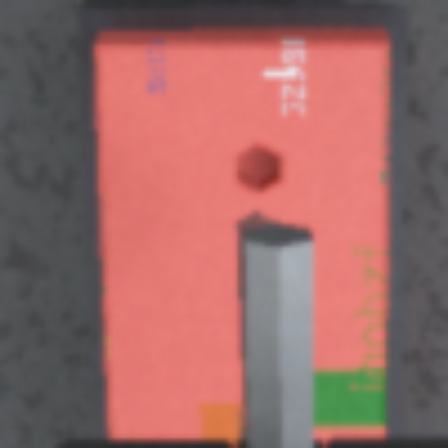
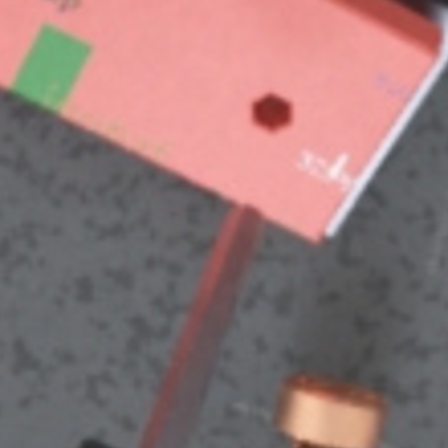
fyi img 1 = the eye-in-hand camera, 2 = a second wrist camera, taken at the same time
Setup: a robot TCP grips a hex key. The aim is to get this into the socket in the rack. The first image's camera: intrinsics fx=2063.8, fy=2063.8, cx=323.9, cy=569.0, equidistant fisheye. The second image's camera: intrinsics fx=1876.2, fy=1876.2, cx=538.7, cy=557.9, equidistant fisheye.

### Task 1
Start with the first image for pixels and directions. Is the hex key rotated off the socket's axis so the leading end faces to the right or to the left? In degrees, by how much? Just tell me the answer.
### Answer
left, 2°

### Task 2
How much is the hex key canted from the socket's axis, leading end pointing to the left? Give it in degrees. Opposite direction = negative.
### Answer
2

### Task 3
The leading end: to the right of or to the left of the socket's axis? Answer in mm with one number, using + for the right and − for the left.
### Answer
0.0

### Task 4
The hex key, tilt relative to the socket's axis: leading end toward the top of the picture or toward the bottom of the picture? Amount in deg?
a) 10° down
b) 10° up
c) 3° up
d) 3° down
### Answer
c

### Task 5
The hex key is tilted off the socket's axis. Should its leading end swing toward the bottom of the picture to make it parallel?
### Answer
yes
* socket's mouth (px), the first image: (259, 169)
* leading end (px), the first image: (256, 231)
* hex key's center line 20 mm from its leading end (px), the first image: (262, 329)
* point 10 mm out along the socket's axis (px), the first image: (258, 199)
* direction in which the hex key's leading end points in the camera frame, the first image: [-0.05, -0.48, 0.87]
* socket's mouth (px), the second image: (271, 113)
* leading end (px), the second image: (247, 218)
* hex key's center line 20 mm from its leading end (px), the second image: (200, 345)
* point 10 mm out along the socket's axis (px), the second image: (258, 163)
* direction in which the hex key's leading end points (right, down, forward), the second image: [0.06, -0.65, 0.75]
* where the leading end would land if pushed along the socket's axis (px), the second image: (273, 114)
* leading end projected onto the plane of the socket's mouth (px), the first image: (258, 166)

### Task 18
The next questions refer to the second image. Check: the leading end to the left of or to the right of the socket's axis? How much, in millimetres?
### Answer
right, 0.2 mm
